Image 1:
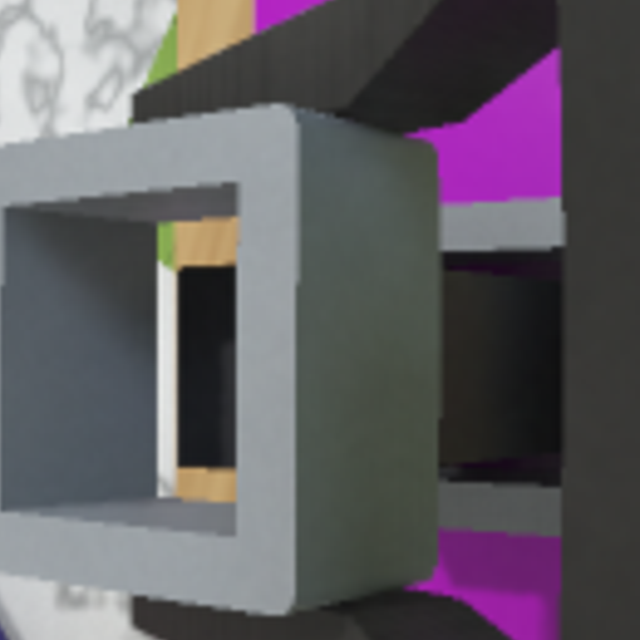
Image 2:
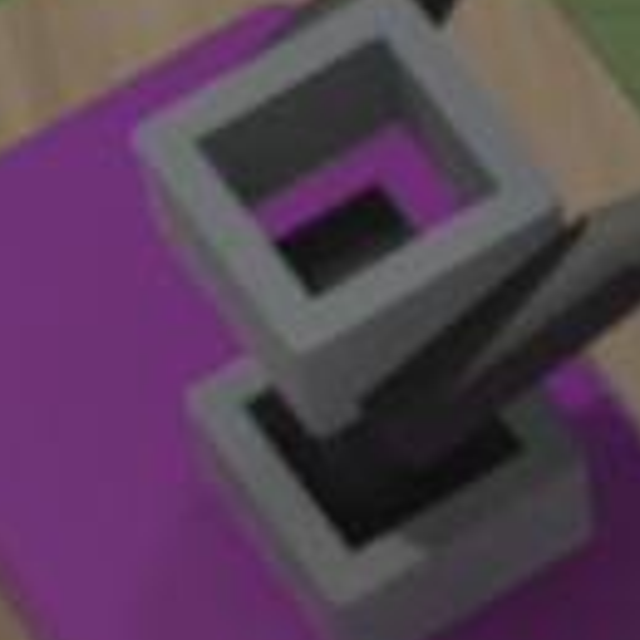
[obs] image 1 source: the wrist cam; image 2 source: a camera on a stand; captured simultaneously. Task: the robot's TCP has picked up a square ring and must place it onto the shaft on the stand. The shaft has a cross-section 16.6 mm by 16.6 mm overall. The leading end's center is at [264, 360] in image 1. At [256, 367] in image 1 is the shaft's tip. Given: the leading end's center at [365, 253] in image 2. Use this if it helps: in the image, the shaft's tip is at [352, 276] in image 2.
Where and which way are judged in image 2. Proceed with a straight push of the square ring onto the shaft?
Yes. It's lined up and straight, so push it straight on.
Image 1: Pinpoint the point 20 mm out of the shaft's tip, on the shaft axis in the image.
[76, 368]
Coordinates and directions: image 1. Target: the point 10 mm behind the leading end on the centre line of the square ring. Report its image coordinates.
[178, 359]
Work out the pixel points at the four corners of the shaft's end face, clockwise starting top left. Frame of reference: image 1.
[178, 267], [343, 258], [342, 477], [177, 467]
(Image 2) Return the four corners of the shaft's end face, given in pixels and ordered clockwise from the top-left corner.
[241, 258], [377, 179], [464, 293], [327, 373]
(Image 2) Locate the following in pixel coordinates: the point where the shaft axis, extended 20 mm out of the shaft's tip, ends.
[331, 174]
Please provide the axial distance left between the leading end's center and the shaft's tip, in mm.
1.7
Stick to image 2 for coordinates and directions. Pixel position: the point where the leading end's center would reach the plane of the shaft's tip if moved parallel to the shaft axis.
[367, 261]
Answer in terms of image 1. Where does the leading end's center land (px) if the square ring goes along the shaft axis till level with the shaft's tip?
[278, 360]
